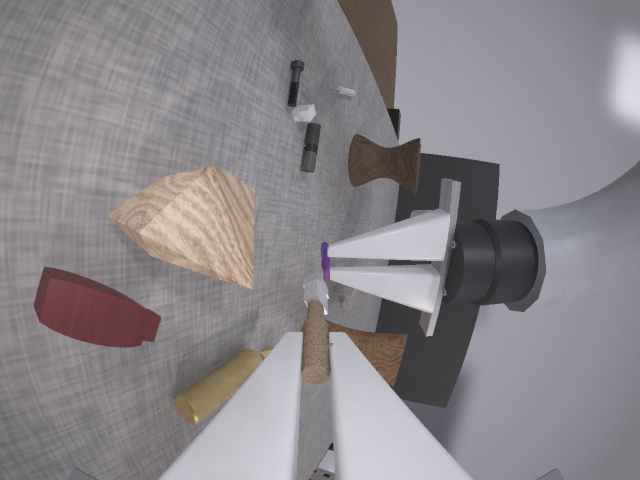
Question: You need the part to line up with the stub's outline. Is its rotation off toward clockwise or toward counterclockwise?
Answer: It's off toward counterclockwise.

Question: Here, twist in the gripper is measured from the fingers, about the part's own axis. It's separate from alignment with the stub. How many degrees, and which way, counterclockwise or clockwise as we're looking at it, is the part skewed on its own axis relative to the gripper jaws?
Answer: 27 degrees counterclockwise

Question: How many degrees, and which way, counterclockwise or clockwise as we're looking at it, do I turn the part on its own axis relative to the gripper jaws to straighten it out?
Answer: 27 degrees clockwise

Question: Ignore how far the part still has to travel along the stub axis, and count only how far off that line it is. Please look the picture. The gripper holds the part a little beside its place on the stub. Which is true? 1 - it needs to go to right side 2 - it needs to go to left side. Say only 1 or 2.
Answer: 1

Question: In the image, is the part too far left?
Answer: Yes

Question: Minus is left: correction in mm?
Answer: 6.1 mm
